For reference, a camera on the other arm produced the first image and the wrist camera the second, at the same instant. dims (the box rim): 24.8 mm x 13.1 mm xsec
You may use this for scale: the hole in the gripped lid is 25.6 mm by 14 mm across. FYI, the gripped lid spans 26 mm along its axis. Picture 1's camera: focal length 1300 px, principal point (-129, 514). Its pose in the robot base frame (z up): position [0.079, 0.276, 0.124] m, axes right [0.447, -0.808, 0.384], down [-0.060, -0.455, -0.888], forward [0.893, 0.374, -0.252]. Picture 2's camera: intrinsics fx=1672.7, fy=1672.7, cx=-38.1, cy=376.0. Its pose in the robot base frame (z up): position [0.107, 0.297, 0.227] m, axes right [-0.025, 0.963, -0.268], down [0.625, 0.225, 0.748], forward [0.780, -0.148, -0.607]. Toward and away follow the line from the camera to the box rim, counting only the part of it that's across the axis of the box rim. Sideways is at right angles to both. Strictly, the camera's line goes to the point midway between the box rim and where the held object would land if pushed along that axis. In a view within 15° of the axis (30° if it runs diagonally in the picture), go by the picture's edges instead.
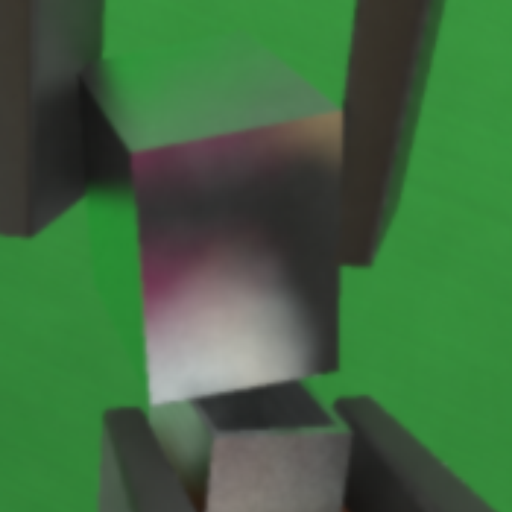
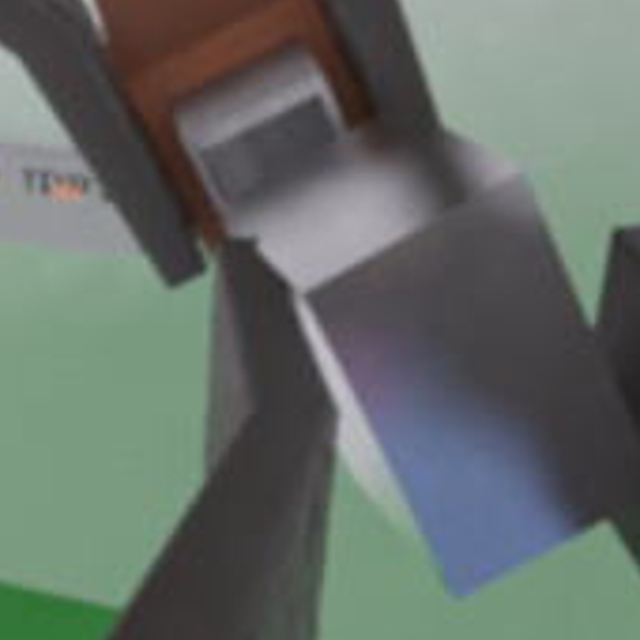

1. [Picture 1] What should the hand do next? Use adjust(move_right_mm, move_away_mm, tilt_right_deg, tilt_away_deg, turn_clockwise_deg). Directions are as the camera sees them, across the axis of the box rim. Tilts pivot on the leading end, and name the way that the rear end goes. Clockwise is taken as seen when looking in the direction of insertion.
adjust(4.6, -6.5, 7, 8, 0)
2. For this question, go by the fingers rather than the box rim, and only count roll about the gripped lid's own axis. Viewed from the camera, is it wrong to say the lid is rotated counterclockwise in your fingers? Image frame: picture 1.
No
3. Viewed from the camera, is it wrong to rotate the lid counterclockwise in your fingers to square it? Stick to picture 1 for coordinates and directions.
Yes
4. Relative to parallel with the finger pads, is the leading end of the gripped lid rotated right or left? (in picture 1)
Right
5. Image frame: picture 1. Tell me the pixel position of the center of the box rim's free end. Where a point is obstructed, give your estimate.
(245, 386)
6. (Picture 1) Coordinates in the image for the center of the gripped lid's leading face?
(205, 325)
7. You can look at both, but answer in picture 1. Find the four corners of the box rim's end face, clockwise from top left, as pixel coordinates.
(154, 347), (271, 341), (352, 431), (213, 438)
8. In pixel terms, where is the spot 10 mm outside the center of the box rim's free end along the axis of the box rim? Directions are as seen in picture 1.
(254, 292)
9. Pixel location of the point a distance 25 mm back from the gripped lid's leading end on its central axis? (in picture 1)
(193, 91)
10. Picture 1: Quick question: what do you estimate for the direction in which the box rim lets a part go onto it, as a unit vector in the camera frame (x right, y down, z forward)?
[0.04, 0.89, 0.46]
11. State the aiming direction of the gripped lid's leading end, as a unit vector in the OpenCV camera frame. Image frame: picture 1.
[0.19, 0.82, 0.54]
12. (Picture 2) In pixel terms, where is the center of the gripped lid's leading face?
(374, 294)
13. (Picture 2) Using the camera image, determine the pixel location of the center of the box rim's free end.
(307, 222)
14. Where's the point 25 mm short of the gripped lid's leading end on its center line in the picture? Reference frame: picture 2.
(485, 392)
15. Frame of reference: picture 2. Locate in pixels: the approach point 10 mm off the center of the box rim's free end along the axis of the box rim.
(331, 270)
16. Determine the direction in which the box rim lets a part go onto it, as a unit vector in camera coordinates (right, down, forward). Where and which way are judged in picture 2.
[-0.02, -0.49, 0.87]
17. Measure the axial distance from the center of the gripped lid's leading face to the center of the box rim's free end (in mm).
4.0 mm
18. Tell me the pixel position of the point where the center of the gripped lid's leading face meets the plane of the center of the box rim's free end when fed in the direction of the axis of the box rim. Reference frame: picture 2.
(363, 275)
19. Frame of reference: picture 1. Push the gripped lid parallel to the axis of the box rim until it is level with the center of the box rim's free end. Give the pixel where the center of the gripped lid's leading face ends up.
(202, 361)
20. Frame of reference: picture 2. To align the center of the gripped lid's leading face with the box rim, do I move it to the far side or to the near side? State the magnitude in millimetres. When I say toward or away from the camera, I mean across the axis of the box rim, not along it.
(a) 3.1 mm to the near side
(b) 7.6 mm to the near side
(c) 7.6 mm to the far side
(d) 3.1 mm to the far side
b
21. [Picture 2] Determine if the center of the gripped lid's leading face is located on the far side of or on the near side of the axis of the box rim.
Far side
